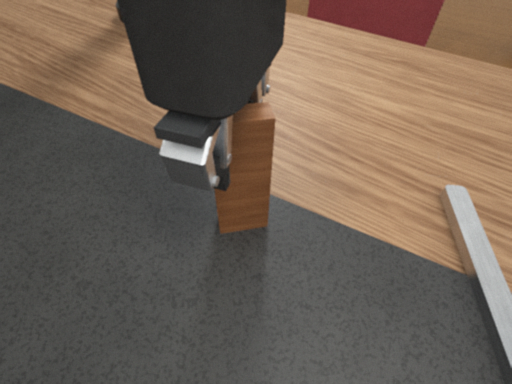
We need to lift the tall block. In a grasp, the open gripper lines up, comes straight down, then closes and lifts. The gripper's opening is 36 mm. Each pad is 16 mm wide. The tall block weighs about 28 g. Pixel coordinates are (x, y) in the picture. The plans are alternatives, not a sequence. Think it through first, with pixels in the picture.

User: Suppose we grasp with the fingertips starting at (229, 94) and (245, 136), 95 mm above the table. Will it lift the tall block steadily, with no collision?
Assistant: Way in: clear.
Between the pads: nothing. They close 2 mm short of it.
Answer: No.

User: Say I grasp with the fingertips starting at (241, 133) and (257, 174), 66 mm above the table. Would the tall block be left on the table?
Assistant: Way in: clear.
The fingers overlap it by 27 mm from their tips.
Width at the pads: 15 mm
Once gripped, the pads press on it head-on.
Weight: about 28 g
Center of mass: (241, 177), 5 mm horizontally from the middle of where it's gripped
The pads can hold that.
Answer: No

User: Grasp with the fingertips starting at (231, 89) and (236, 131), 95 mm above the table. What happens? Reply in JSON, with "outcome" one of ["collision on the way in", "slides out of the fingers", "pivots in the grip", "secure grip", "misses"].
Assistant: Way in: clear.
Between the pads: nothing. They close 3 mm short of it.
Answer: {"outcome": "misses"}
